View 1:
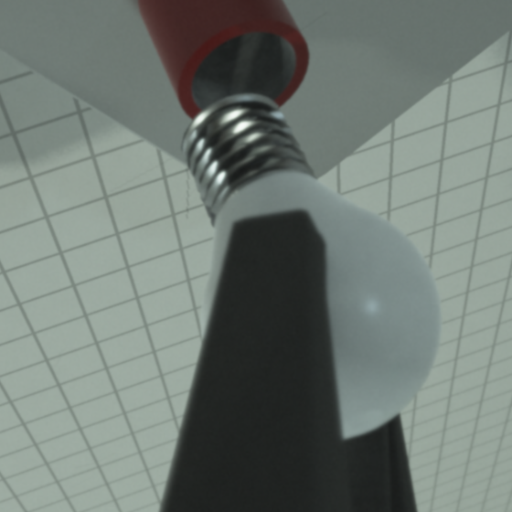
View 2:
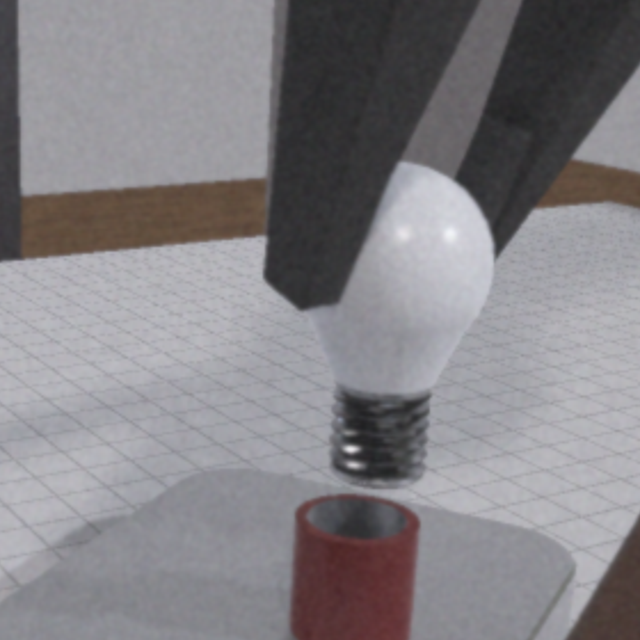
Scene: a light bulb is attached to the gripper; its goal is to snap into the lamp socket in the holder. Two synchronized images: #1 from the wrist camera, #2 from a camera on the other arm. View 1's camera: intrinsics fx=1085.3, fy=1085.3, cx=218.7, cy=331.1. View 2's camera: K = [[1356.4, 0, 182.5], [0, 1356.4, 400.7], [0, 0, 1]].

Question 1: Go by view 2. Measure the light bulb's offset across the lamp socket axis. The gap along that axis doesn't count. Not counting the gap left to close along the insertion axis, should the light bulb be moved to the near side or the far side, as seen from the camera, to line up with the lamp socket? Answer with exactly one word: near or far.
far
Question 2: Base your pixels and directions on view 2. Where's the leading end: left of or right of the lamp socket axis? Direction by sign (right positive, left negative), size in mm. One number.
+2
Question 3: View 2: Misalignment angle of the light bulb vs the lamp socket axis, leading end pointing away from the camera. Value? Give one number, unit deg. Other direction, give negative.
0
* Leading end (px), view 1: (231, 132)
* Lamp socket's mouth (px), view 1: (244, 76)
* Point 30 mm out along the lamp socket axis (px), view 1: (345, 279)
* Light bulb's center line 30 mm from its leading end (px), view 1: (335, 353)
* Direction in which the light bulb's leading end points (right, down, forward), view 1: [-0.32, -0.79, 0.52]
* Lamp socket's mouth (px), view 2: (357, 518)
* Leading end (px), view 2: (376, 472)
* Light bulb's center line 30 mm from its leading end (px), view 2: (394, 229)
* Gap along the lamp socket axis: 8 mm
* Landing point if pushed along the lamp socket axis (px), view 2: (371, 532)
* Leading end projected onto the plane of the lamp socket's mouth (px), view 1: (207, 82)
